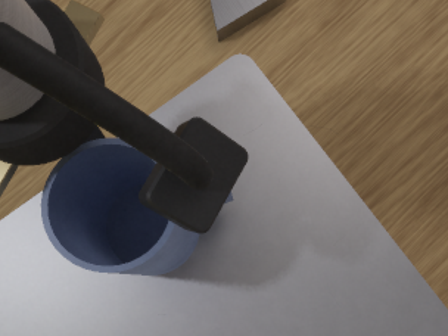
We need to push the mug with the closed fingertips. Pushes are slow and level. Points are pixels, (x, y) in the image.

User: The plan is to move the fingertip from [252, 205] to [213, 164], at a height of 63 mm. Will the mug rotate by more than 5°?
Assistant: Yes
